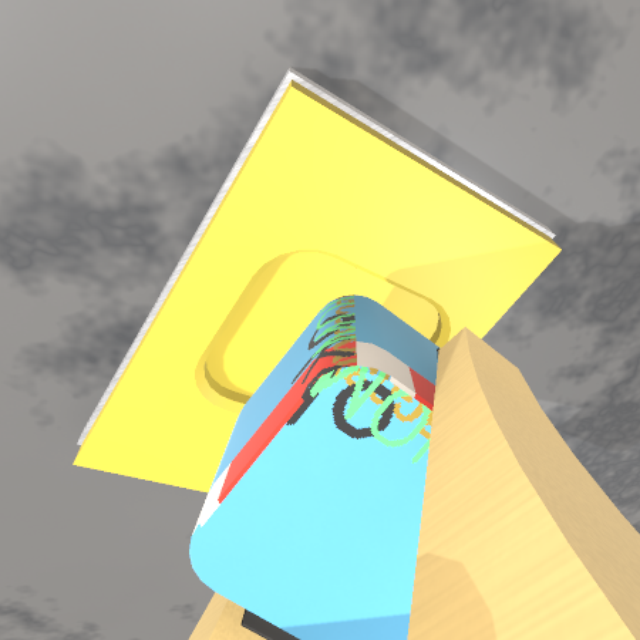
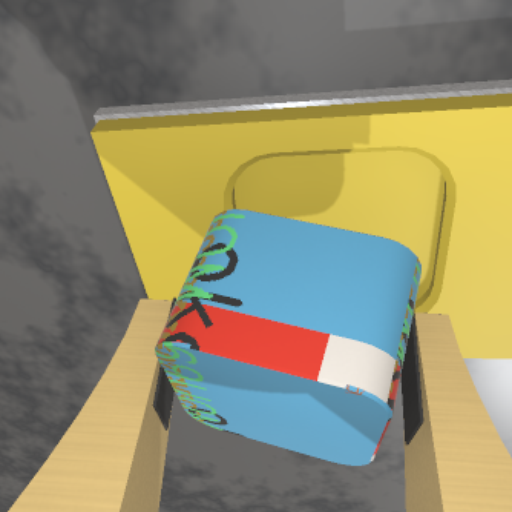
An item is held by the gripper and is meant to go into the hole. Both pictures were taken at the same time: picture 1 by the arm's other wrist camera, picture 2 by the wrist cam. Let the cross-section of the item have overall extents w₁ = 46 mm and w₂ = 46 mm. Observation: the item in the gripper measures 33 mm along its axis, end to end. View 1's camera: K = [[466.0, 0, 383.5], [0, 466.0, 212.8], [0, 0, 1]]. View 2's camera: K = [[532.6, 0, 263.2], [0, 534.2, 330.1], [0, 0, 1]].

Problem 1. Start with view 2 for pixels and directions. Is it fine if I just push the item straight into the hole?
No. Swing the item's back end 11 degrees right and 16 degrees towards the camera, pivoting on its leading end. Twist it 6 degrees counterclockwise, as seen from its back end. Shift the item 5.9 mm right and 4.8 mm away from the camera. Then guide it straight in.
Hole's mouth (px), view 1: (326, 356)
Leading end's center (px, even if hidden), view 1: (363, 412)
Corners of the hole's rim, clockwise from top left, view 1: (286, 240), (462, 320), (356, 442), (186, 393)
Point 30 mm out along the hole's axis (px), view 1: (334, 460)
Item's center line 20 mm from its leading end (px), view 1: (367, 475)
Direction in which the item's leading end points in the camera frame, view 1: [-0.08, -0.17, 0.98]
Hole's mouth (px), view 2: (336, 250)
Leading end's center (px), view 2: (311, 286)
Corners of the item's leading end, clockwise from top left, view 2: (209, 202), (427, 245), (391, 351), (232, 313)
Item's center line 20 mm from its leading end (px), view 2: (288, 359)
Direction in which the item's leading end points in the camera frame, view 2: [0.29, -0.84, 0.45]
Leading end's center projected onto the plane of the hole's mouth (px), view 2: (315, 235)
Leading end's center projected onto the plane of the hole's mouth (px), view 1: (353, 348)
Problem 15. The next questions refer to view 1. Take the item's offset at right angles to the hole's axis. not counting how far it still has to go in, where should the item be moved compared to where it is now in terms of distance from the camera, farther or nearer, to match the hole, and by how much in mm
farther, 1.3 mm
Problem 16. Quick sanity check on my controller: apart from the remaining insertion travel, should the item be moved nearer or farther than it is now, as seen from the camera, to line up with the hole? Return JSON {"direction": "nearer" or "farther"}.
{"direction": "farther"}
